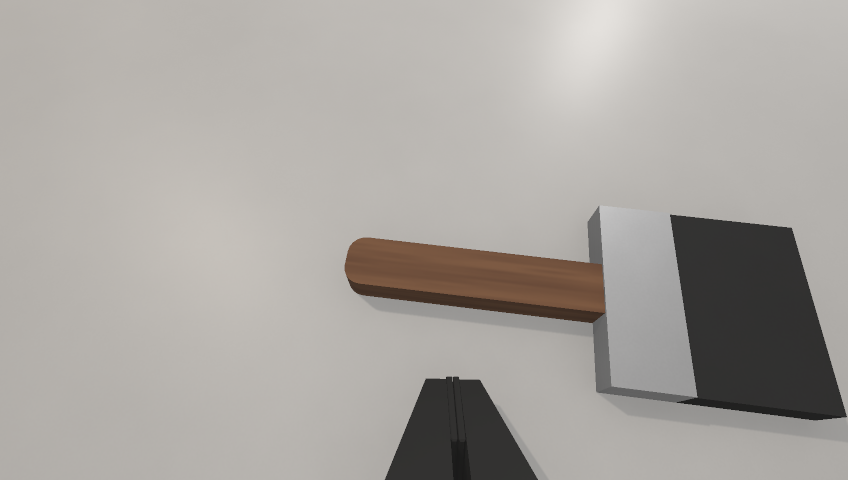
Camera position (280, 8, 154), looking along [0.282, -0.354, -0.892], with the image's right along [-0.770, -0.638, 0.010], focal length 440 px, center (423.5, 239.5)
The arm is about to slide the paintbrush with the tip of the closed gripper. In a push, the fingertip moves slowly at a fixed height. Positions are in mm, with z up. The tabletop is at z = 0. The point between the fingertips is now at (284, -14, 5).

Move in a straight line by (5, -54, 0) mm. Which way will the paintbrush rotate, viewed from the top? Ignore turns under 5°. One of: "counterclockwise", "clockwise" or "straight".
clockwise

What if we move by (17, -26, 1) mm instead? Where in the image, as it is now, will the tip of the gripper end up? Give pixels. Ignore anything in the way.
(459, 302)

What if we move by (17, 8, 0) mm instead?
(395, 379)

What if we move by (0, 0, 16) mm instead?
(455, 388)
